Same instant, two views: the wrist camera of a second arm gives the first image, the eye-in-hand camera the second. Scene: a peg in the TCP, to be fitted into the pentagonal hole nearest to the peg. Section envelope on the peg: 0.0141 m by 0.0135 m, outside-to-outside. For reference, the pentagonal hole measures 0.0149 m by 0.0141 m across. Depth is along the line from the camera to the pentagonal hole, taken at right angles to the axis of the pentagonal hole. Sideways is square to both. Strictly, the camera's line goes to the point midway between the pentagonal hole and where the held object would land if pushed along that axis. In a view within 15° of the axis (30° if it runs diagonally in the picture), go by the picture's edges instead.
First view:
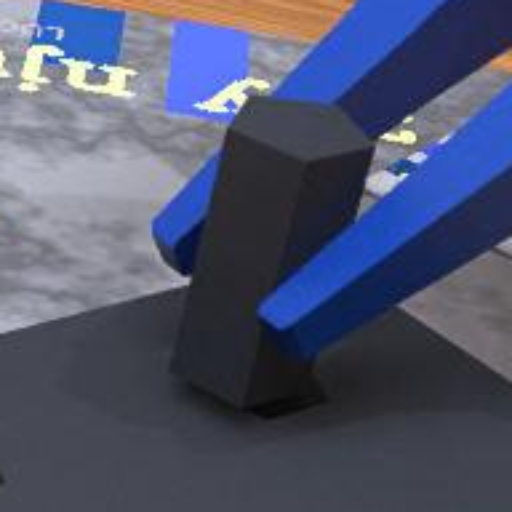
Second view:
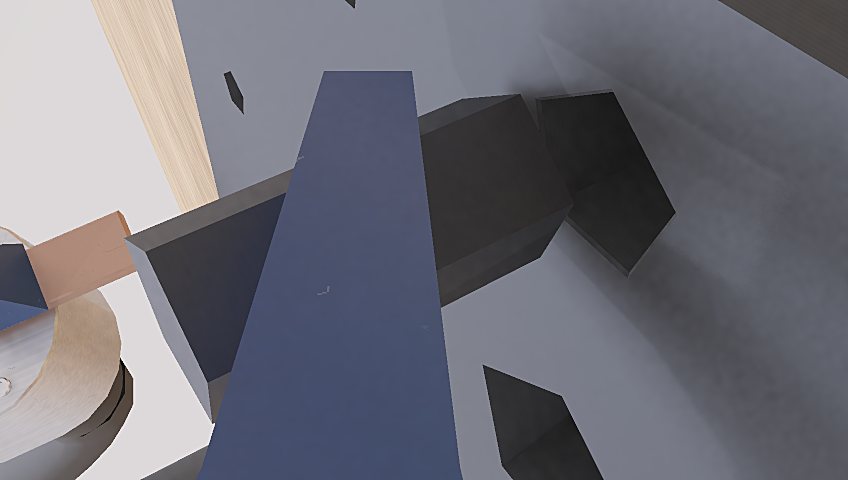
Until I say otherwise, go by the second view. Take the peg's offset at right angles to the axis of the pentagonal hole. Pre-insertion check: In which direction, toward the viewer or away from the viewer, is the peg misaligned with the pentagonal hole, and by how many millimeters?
Away from the viewer, 5 mm
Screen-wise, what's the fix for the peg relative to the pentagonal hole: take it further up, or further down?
Take it further down on the screen.
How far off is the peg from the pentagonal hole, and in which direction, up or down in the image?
3 mm up
